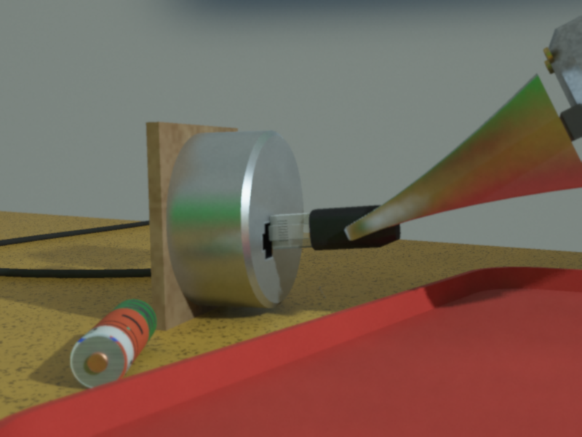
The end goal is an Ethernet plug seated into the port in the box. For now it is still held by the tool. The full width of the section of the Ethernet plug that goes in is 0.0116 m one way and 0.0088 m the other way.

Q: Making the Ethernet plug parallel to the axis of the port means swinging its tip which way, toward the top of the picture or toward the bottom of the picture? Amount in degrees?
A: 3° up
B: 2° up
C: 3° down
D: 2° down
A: A
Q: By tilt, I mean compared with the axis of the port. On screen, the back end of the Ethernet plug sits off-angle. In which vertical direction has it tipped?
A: Up
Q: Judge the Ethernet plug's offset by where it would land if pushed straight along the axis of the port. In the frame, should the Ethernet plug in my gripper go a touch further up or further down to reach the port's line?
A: down
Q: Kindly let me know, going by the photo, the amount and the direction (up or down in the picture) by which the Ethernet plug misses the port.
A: Up, 3 mm
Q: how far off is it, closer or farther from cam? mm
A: farther, 4 mm
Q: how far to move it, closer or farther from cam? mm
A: closer, 4 mm
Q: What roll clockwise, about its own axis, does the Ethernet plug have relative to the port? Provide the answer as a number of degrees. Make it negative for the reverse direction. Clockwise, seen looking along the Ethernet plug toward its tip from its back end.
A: 0
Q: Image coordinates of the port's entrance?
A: (268, 240)
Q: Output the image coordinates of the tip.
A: (273, 232)
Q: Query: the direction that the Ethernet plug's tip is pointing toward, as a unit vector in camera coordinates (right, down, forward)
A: [-0.94, 0.06, 0.33]
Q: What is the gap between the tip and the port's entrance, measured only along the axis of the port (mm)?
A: 1 mm
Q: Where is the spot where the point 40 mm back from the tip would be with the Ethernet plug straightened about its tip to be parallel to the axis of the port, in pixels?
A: (385, 232)
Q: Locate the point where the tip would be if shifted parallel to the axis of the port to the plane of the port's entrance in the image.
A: (272, 231)
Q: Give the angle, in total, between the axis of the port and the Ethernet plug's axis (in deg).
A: 3°
